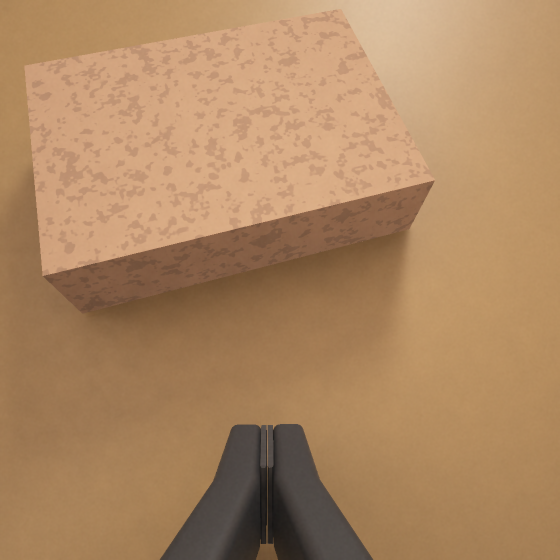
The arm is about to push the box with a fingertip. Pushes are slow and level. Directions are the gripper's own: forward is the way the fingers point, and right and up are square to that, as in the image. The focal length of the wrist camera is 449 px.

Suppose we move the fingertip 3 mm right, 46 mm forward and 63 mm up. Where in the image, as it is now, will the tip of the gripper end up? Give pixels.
[277, 195]

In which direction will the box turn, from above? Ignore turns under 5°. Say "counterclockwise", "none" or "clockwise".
counterclockwise

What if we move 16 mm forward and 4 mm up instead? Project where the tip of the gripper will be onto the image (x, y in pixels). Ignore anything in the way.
[267, 411]

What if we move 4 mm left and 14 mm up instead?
[251, 406]

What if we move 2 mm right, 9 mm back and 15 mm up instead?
[277, 419]
